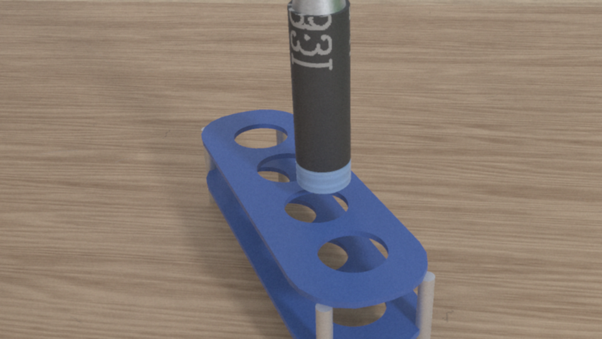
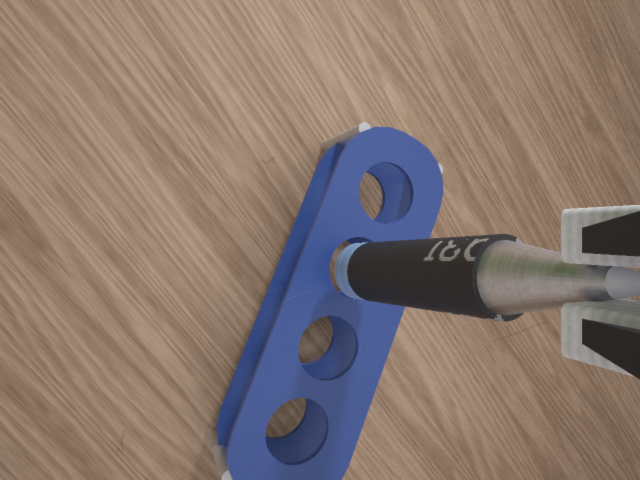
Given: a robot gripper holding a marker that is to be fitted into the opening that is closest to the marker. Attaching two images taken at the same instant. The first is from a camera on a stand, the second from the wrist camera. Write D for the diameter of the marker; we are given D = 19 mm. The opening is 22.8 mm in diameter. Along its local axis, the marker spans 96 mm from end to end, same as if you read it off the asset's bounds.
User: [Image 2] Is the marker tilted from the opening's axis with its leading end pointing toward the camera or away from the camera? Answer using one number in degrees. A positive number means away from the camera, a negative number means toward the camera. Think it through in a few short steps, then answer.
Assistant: Leading end at [358, 270]
50 mm back along its center line: [460, 275]
If it were straight, that would be at [449, 286]
The difference has a component of 9.4 px away from the camera
At about 3.42 px/mm, that's 9.4 / 3.42 = 2.7 mm
Its rear end leans asin(2.7 / 50) = 3° that way, so its leading end points toward the camera
=> -3
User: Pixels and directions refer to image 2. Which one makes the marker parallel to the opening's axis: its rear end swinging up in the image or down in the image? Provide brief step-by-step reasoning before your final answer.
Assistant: Leading end at [358, 270]
50 mm back along its center line: [460, 275]
If it were straight, that would be at [449, 286]
The difference has a component of 12.2 px up in the image
At about 4.14 px/mm, that's 12.2 / 4.14 = 2.9 mm
Its rear end leans asin(2.9 / 50) = 3° that way, so its leading end points down in the image
=> Down
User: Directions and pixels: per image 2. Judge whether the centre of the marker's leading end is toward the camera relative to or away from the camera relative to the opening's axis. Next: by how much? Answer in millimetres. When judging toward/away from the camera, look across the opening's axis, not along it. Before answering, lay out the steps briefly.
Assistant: Image 2: leading end at [358, 270], opening at [358, 268]
Image 1: leading end at [323, 180], opening at [316, 204]
Let g be the gap along the axis, d the offset away from image 2's camera, and s the offset downward in image 2
s ≈ 0.8 mm
In image 2 it looks 0.0 mm out along the axis: 0.44 g + 0.9 d = 0.0
In image 1 it looks 8.6 mm out along the axis: 0.84 g - 0.31 d + 0.44 s = 8.6
Solving: g = 8.3 mm, d = -4.1 mm
=> Toward, 4.1 mm
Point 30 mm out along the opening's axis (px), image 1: [314, 128]
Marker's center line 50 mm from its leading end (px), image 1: [319, 48]
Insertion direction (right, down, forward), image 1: [0.03, 0.87, 0.49]
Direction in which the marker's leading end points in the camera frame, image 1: [0.04, 0.83, 0.56]
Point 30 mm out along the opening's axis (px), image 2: [402, 275]
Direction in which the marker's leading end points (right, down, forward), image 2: [-0.42, 0.05, 0.91]
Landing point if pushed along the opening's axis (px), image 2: [347, 269]
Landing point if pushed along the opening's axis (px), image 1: [324, 200]
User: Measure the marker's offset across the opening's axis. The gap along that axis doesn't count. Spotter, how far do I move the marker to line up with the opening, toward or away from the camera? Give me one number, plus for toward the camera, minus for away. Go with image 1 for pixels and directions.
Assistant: +3.1 mm
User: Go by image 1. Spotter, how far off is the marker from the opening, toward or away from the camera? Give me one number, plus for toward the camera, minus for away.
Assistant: -3.1 mm
